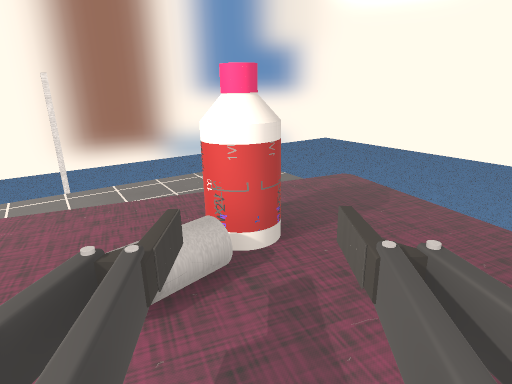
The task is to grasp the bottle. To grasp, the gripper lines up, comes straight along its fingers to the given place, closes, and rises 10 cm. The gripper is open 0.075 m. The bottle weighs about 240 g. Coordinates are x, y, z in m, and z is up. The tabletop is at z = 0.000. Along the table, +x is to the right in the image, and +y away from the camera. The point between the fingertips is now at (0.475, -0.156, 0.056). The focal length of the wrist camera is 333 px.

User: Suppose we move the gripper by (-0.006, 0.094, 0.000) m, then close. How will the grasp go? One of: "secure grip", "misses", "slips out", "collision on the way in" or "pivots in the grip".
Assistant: slips out

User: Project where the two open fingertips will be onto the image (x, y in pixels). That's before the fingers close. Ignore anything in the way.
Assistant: (199, 177) and (299, 175)
